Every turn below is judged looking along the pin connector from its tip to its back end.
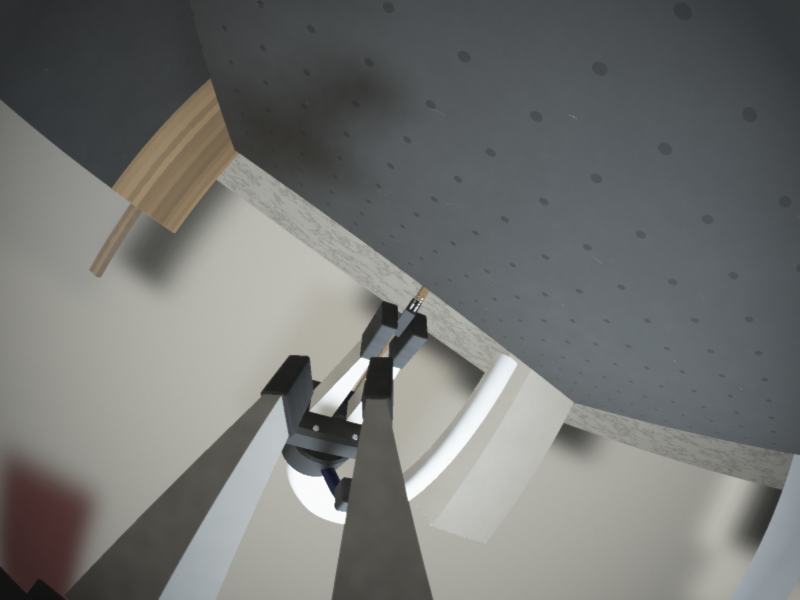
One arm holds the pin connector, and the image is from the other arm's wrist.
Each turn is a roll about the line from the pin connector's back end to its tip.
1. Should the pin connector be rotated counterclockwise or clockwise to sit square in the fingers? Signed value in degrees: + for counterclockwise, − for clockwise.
22
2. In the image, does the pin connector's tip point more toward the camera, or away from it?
Toward
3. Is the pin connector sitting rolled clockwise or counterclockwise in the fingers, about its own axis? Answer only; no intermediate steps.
Clockwise
